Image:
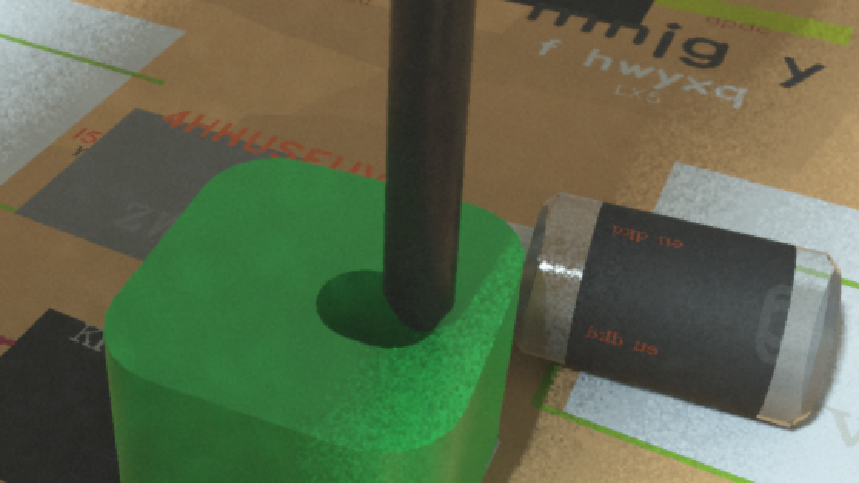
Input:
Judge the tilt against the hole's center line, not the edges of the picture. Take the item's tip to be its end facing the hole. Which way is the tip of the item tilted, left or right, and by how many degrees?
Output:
Right, 1.6 degrees
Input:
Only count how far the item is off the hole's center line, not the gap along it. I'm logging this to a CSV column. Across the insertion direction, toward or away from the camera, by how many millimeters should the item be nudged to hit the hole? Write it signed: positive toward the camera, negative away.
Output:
-1
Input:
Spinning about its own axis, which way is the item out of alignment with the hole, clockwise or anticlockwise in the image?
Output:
It's out clockwise.
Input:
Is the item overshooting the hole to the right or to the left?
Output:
right
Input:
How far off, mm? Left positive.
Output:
-5 mm
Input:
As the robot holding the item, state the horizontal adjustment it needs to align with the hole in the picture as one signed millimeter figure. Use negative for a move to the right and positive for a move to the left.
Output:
+5 mm
